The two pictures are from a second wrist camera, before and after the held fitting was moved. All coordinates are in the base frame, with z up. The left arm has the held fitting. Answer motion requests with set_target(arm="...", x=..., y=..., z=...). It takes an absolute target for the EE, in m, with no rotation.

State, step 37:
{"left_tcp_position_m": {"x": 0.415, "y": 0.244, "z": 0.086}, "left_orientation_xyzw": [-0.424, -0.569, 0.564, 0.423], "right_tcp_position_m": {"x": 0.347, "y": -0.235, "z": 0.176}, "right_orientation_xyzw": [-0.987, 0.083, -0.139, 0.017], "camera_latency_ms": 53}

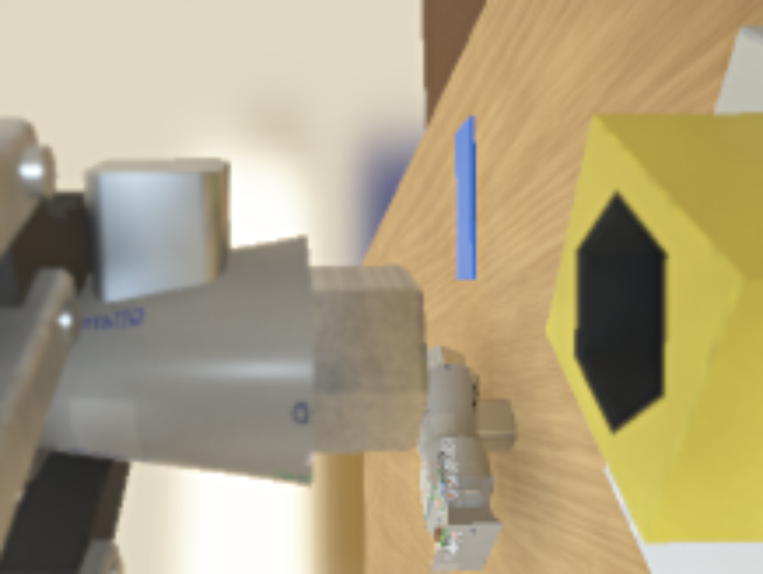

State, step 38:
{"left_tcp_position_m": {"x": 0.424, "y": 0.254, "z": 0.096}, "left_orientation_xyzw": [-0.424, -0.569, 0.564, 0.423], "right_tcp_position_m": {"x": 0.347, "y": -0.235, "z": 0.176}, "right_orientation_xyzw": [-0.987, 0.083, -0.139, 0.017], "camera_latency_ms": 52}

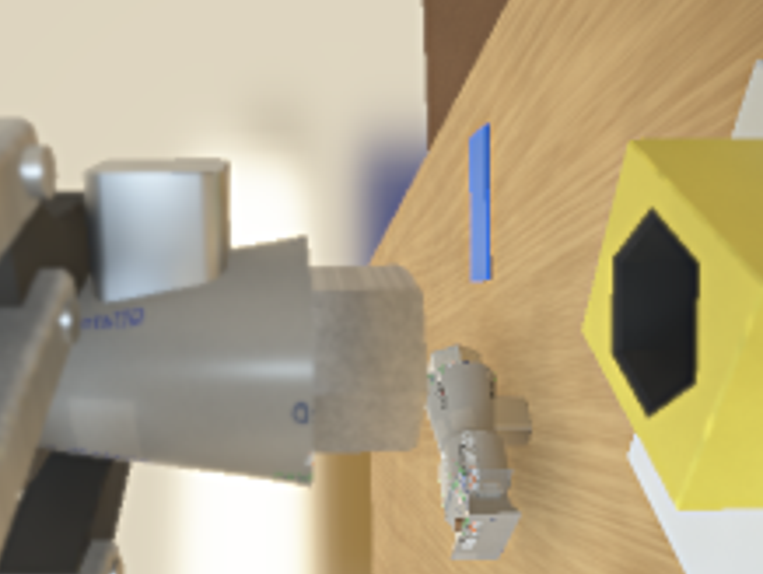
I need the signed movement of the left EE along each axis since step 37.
{"x": 0.009, "y": 0.010, "z": 0.010}
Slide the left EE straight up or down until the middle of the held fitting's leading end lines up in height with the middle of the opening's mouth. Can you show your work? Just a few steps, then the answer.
Now at {"x": 0.424, "y": 0.254, "z": 0.096}
Move by {"x": 0.000, "y": 0.000, "z": -0.030}
x: 0.424 + 0.000 = 0.424
y: 0.254 + 0.000 = 0.254
z: 0.096 - 0.030 = 0.066
Answer: set_target(arm="left", x=0.424, y=0.254, z=0.066)
